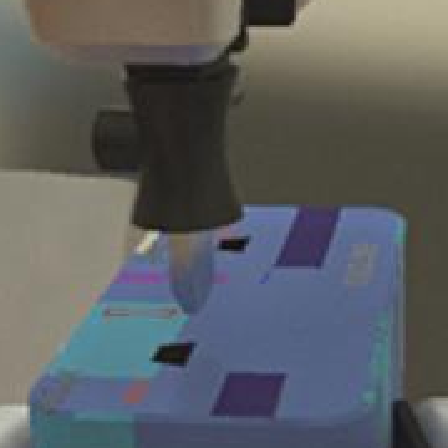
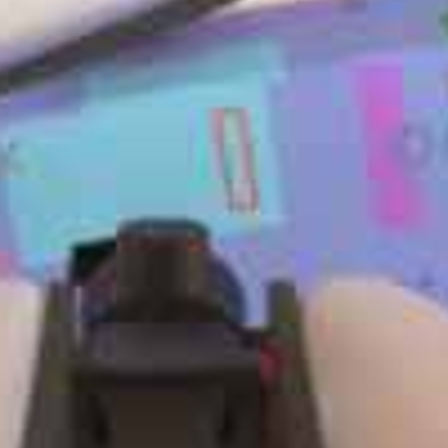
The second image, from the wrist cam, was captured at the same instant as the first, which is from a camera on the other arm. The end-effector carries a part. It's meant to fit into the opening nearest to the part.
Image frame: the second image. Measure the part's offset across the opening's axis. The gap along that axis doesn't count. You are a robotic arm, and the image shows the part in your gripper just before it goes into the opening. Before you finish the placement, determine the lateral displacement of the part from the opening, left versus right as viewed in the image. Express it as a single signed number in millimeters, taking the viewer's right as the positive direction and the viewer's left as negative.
+4 mm
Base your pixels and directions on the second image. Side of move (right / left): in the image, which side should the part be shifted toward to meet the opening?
Left
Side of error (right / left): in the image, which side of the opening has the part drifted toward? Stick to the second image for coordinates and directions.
Right
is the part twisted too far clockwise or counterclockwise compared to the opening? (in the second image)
clockwise
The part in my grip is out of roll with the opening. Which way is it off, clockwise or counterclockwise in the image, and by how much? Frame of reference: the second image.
Clockwise, by 10°.
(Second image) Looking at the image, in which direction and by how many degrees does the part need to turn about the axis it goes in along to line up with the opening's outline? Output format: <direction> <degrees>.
counterclockwise 10
